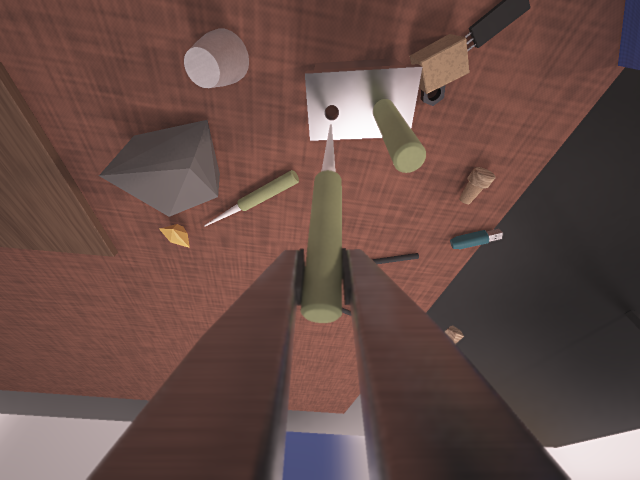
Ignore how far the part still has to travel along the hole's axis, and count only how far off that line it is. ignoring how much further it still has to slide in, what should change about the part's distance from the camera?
make it closer

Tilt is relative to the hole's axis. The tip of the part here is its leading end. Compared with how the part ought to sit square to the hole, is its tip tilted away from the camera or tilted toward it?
Toward it

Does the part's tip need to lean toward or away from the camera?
It needs to lean away from the camera.

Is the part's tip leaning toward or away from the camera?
It's leaning toward the camera.

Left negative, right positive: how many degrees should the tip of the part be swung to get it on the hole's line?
-2.3°

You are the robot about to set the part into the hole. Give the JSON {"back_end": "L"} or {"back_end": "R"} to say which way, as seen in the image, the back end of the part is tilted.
{"back_end": "L"}
